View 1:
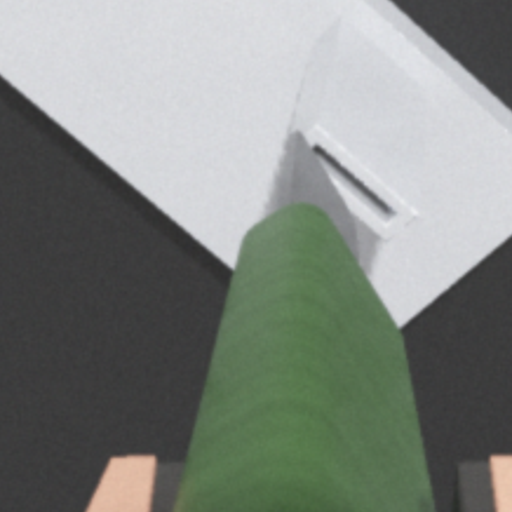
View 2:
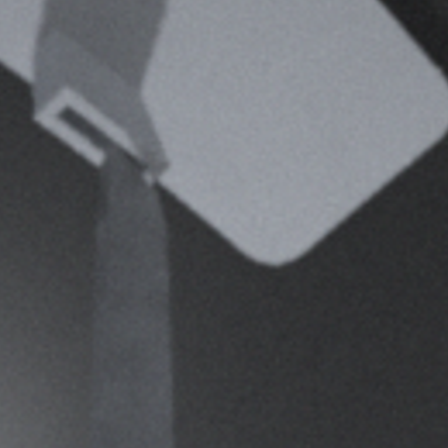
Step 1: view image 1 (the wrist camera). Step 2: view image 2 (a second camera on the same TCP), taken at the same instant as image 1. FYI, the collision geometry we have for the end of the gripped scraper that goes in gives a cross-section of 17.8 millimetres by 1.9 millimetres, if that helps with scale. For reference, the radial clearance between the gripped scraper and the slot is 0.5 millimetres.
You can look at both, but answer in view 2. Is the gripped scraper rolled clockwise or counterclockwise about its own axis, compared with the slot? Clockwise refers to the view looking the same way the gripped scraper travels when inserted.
clockwise
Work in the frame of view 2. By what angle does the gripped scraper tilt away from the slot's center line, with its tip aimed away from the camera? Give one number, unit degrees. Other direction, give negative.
-16
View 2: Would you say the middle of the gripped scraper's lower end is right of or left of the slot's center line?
right
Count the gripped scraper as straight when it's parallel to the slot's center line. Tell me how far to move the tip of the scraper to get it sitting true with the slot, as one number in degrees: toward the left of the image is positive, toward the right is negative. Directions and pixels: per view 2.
9°
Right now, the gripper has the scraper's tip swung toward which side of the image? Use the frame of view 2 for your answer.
Right
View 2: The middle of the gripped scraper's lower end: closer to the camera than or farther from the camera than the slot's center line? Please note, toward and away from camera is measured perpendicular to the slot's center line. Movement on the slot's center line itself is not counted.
farther
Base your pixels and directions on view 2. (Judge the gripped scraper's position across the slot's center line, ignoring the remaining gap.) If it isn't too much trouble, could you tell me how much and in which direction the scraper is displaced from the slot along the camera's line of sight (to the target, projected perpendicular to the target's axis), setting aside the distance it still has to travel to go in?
5 mm away from the camera
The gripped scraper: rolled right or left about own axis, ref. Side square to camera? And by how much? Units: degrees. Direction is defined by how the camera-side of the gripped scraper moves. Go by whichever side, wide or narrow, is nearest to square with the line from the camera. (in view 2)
left, 32 degrees
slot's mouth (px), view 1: (351, 185)
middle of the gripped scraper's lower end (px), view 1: (321, 169)
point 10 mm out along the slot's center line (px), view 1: (346, 215)
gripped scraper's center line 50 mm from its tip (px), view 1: (321, 247)
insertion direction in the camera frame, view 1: [0.10, -0.35, 0.93]
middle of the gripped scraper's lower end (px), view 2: (134, 169)
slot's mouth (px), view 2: (104, 142)
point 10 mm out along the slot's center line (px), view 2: (108, 161)
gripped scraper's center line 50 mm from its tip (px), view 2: (134, 396)
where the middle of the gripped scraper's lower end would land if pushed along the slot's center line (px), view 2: (132, 163)
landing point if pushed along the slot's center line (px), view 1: (323, 161)
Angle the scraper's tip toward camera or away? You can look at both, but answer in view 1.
toward
